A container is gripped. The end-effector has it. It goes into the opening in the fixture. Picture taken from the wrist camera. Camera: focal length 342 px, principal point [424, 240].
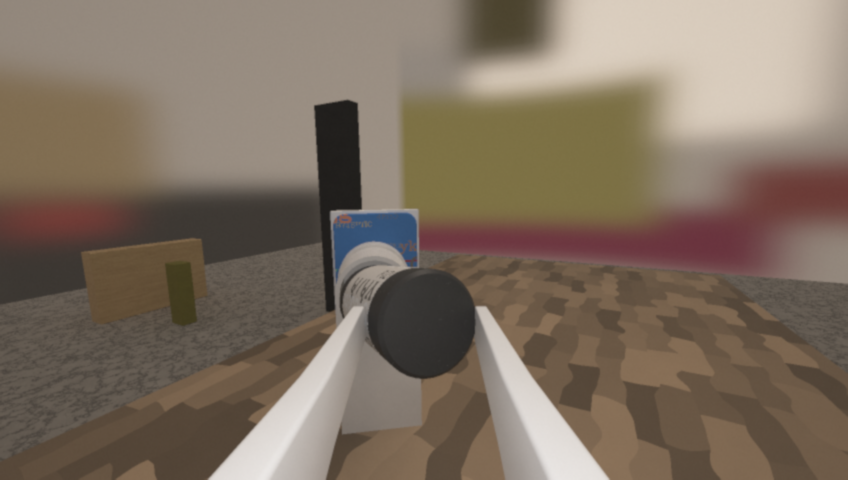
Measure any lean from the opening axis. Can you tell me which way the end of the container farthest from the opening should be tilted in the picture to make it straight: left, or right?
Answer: Left
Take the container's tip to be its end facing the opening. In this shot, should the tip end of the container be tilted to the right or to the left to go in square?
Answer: It should be tilted to the right.
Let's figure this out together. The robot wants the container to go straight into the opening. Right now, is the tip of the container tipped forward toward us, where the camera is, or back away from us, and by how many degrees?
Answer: Back away from us, 11 degrees.
